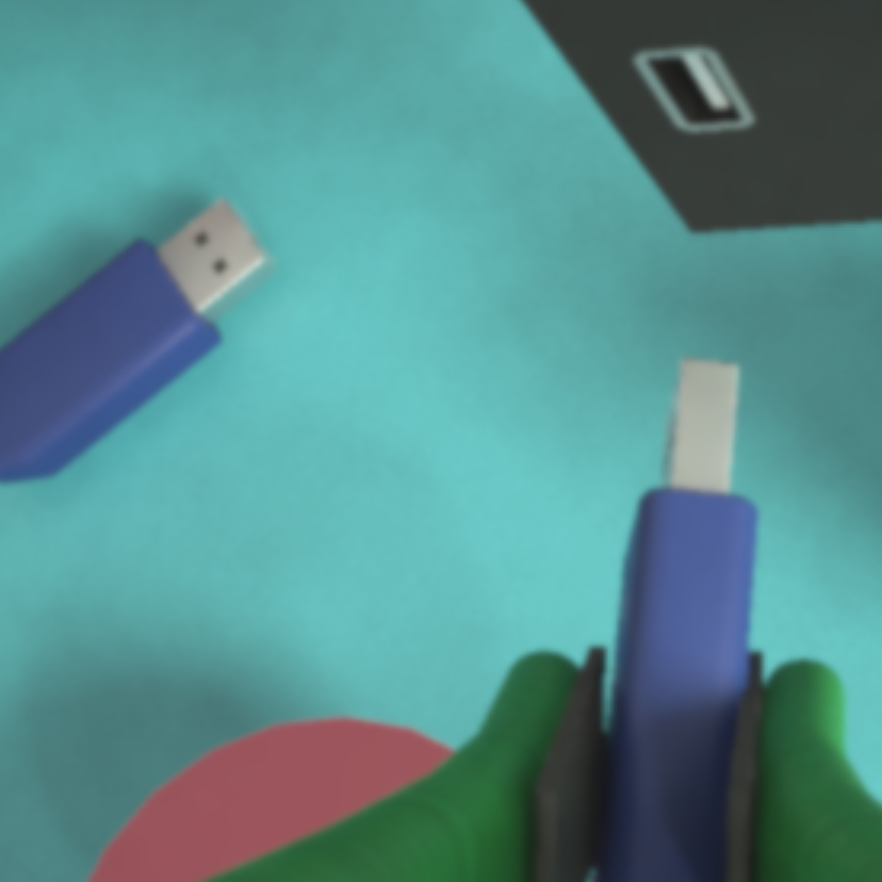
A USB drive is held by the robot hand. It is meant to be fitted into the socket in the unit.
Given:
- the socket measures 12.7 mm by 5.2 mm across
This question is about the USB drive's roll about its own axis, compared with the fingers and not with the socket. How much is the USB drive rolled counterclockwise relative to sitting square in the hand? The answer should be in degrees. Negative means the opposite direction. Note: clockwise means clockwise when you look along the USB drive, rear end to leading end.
-9

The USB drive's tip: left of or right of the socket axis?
Right

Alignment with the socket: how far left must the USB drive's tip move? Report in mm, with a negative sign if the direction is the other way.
1.9

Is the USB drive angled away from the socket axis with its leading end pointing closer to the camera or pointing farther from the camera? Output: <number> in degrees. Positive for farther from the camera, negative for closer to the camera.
7

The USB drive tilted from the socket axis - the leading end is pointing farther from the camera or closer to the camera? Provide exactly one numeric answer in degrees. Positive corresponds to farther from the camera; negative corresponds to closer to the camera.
7

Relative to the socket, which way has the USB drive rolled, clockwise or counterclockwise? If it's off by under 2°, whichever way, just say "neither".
Clockwise

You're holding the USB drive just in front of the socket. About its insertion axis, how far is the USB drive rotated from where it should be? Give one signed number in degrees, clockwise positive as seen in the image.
+23°

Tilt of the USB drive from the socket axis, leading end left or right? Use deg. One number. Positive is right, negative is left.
2

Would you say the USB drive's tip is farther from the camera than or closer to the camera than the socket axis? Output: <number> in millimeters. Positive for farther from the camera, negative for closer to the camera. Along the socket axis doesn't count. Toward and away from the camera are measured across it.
-0.6

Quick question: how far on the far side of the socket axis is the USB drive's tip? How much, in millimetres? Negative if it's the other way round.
-0.6
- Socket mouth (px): [695, 90]
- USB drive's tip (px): [701, 391]
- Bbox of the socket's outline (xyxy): [643, 52, 745, 126]
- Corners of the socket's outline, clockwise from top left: [643, 57], [704, 52], [745, 121], [687, 126]
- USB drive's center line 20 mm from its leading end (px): [681, 626]
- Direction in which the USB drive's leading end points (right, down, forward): [0.06, -0.92, 0.40]
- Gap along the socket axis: 26.8 mm
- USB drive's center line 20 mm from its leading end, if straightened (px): [688, 635]
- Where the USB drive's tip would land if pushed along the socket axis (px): [718, 88]
